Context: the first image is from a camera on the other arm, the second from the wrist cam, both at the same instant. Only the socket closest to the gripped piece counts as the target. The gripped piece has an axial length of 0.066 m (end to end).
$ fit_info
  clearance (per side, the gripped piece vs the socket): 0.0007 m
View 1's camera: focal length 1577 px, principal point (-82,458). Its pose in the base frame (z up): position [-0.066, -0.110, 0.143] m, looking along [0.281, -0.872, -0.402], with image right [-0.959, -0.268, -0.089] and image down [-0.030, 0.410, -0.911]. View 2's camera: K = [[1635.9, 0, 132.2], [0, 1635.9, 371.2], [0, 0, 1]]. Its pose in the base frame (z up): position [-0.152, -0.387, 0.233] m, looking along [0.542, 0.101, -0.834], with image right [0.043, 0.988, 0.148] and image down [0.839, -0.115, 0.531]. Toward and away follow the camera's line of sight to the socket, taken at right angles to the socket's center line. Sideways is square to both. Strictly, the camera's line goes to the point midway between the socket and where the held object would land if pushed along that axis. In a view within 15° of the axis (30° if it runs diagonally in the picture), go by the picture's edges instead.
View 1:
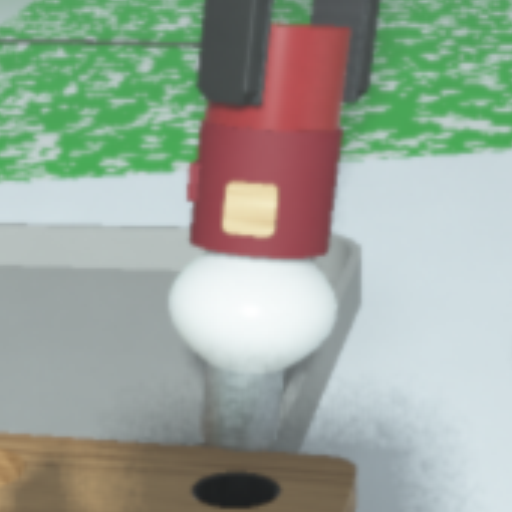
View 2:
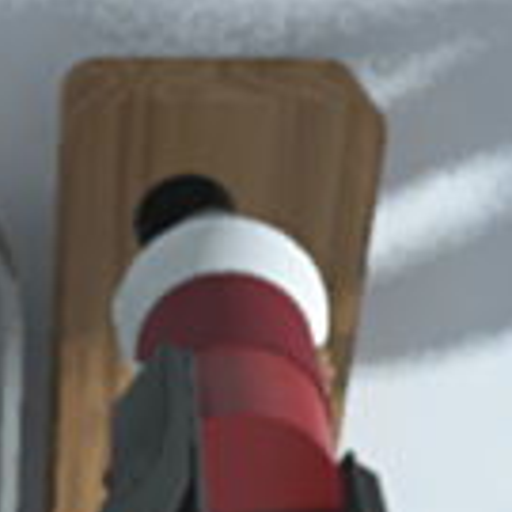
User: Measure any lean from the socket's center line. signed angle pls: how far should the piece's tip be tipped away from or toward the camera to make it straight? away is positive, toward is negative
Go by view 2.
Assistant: -8°

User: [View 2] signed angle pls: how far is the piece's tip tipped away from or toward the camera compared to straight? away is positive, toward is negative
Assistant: +8°

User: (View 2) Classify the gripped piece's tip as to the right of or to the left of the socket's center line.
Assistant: Right

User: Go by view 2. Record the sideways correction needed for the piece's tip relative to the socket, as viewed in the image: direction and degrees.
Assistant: Left, 6°

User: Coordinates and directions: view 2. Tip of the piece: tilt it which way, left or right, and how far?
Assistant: 6° to the left
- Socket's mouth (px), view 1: (235,489)
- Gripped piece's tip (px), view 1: (237,441)
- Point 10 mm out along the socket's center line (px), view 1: (235,435)
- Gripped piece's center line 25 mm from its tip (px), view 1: (253,292)
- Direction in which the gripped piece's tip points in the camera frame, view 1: [-0.04, 0.95, 0.30]
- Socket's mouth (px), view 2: (184,220)
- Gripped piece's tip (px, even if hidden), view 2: (213,247)
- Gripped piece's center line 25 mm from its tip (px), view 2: (222,325)
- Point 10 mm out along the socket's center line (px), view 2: (197,252)
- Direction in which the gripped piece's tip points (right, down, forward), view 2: [0.00, -0.46, 0.89]
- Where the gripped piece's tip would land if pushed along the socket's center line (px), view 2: (200,215)
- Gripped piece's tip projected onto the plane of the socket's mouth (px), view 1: (237,496)
